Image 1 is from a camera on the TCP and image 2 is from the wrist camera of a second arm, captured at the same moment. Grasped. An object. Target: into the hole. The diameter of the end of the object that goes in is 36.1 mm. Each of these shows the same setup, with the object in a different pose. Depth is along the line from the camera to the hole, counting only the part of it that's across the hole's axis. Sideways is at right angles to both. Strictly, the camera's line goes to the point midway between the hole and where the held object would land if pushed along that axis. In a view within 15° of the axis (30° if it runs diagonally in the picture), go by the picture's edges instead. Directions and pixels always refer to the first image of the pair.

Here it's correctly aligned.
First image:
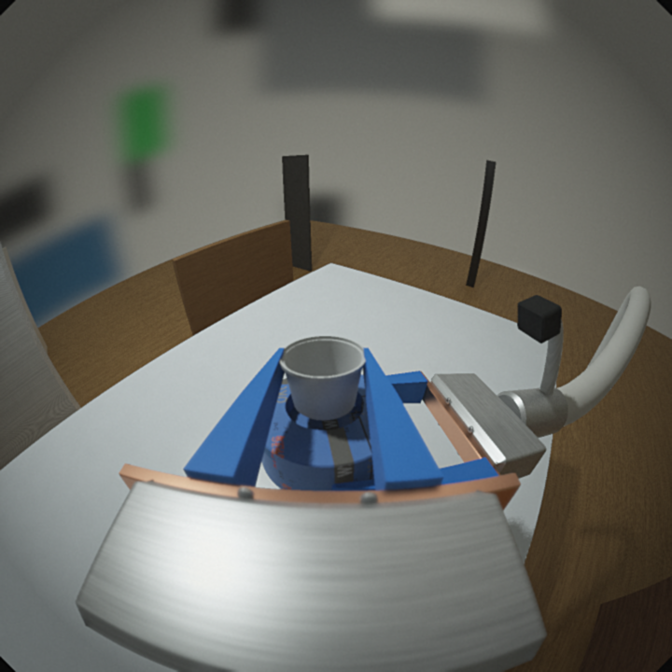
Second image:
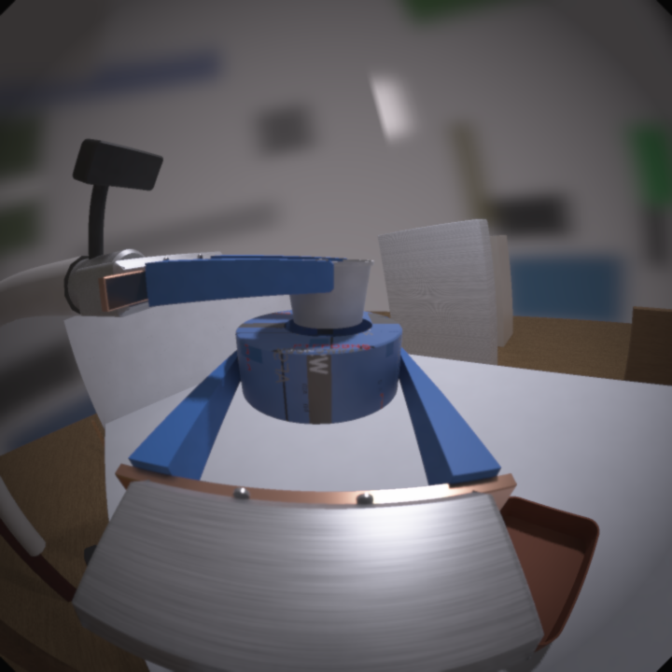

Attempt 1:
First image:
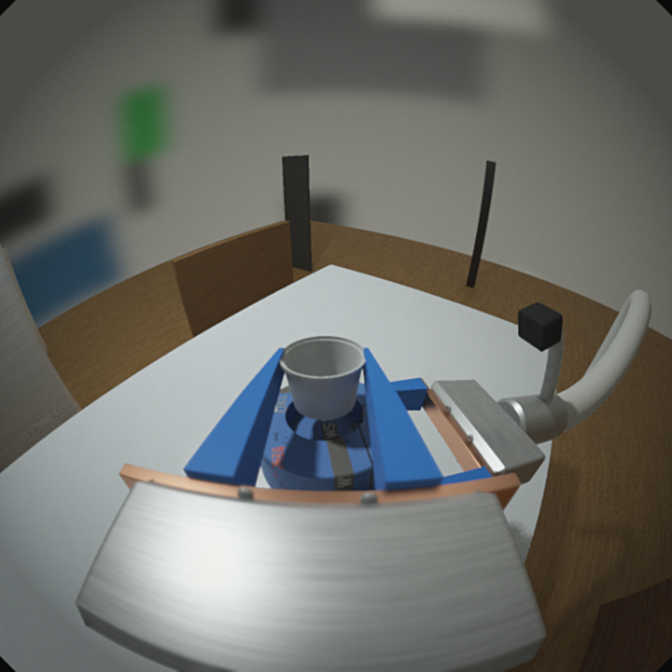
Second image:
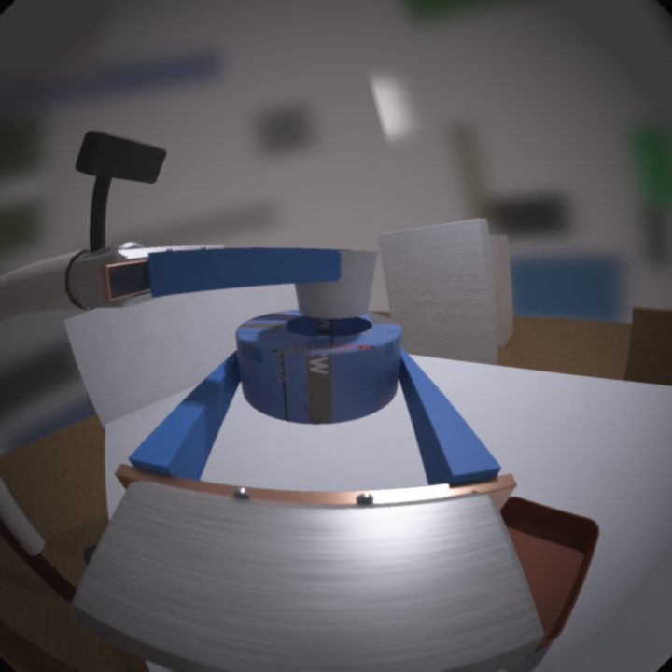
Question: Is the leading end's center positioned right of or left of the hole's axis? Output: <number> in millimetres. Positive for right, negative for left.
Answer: +0.2

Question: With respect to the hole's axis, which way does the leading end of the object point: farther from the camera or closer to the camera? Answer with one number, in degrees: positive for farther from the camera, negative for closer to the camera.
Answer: 0

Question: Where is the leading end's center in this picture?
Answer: (324, 400)

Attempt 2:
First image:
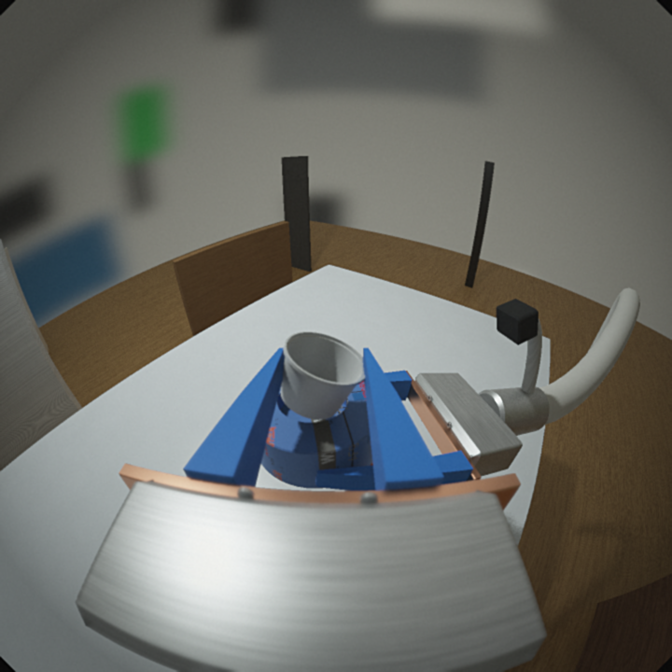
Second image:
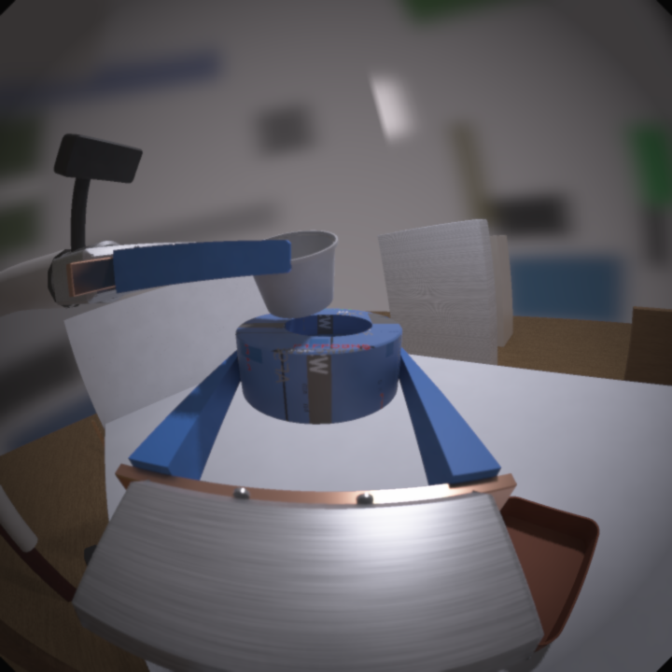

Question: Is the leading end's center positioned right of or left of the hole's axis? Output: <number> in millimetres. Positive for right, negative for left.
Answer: -1.3

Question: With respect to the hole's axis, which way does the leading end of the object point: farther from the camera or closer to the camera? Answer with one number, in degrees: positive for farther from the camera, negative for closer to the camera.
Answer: +5

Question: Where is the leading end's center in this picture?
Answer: (310, 397)

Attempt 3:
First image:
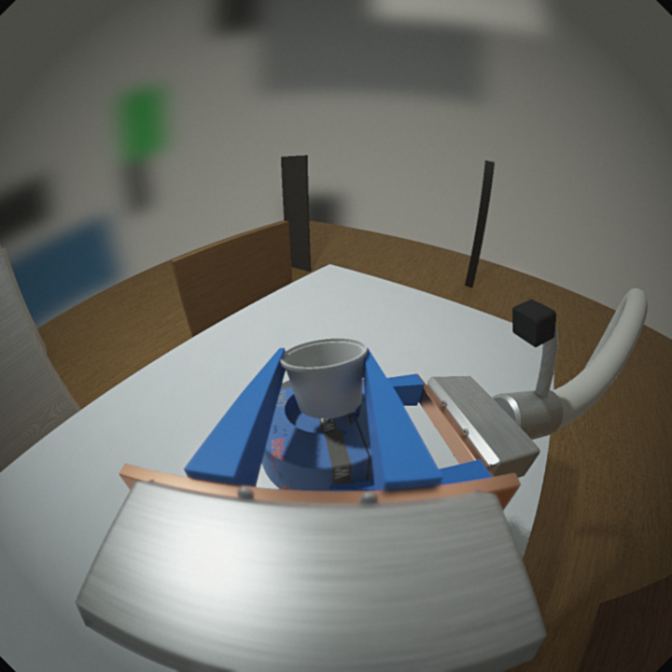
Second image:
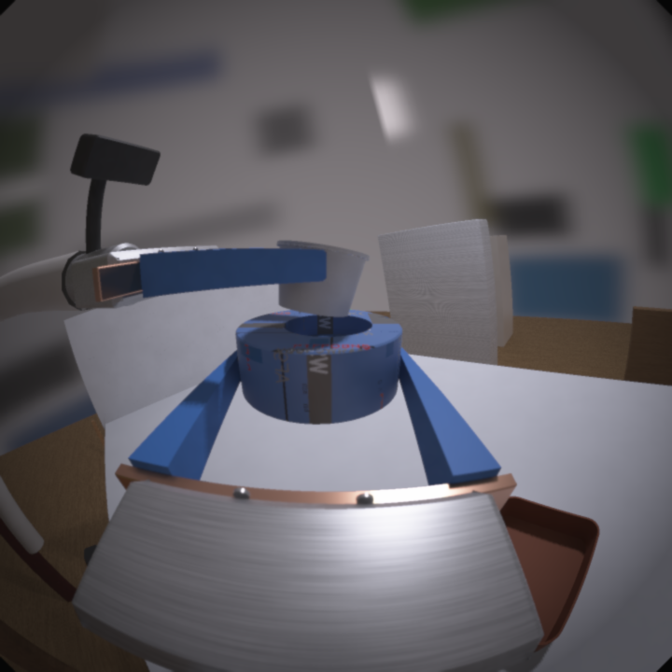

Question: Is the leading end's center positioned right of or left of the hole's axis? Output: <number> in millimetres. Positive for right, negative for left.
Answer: +4.5

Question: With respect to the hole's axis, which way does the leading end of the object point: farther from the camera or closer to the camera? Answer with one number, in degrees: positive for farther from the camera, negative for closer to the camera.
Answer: -9

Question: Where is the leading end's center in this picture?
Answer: (330, 401)

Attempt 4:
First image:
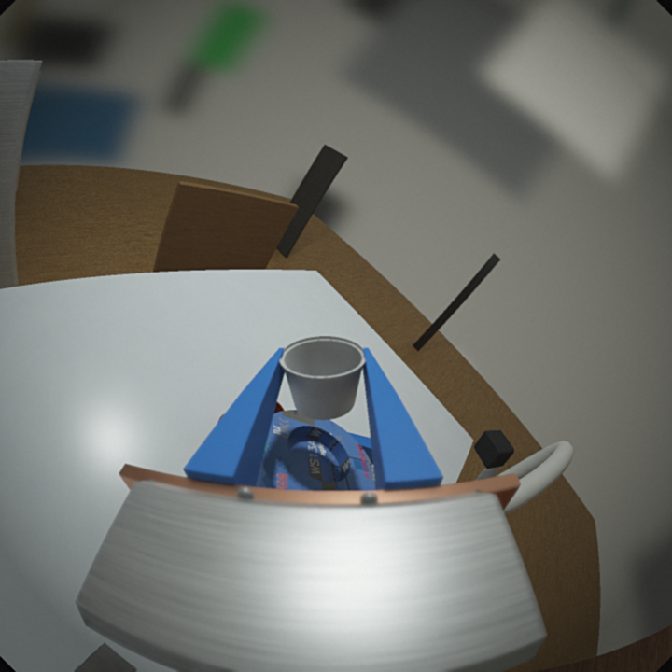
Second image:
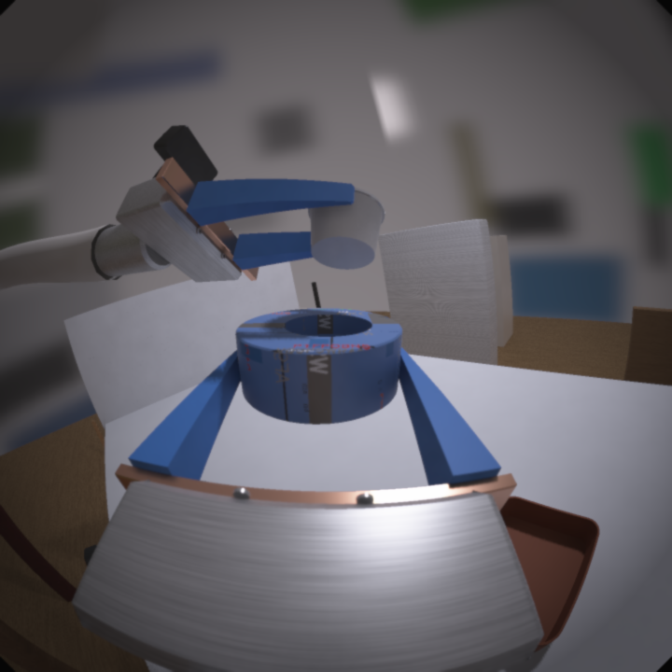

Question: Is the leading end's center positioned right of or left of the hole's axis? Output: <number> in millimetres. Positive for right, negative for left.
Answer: -18.5

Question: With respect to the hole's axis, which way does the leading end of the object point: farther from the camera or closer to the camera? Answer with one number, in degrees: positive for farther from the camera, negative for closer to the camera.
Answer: +14

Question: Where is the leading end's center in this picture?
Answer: (324, 400)

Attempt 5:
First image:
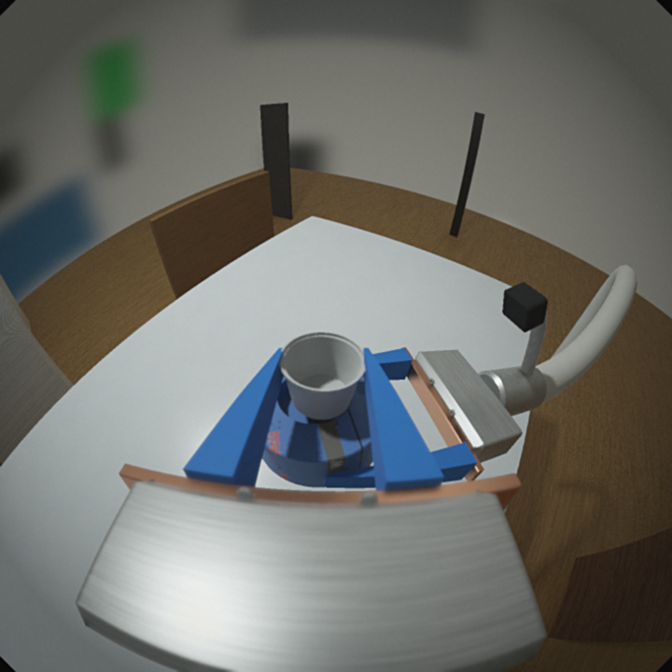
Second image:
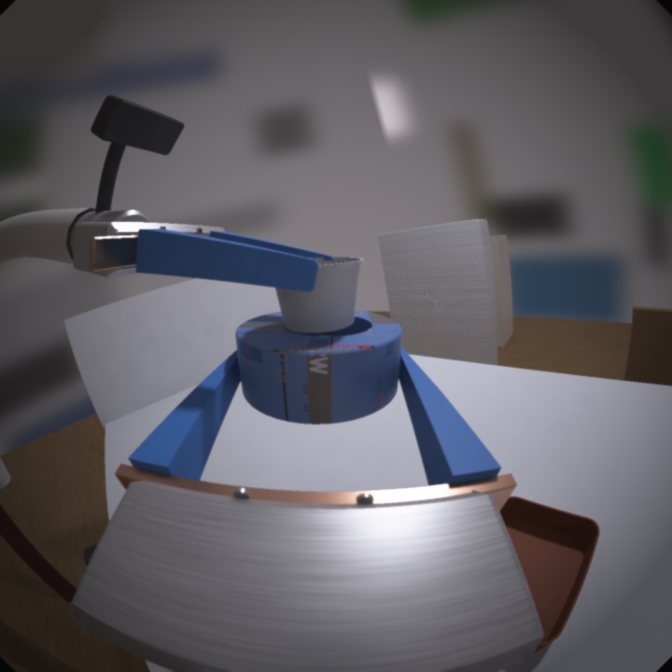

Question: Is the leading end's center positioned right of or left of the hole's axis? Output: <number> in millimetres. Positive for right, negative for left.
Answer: +4.1

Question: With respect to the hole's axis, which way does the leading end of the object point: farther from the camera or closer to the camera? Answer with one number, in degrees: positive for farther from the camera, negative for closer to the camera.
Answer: +2

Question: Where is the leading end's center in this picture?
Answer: (321, 395)
